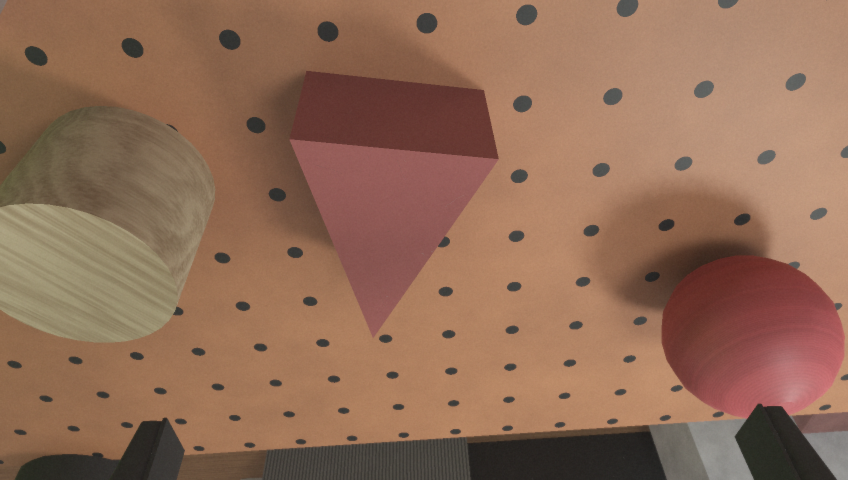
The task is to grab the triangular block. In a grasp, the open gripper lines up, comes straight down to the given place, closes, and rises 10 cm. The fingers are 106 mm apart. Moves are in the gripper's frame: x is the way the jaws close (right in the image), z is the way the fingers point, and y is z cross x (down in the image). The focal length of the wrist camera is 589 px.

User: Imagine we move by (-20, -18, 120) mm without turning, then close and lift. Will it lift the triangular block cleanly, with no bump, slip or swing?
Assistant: No

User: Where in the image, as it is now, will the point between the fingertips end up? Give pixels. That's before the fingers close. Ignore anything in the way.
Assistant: (373, 51)

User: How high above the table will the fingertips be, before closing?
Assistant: 10 mm

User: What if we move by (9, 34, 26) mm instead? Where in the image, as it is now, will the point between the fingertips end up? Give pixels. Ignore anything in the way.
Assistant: (483, 403)

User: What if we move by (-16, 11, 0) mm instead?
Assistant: (383, 457)

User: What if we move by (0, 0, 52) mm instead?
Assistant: (447, 238)

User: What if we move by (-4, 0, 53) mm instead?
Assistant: (433, 236)
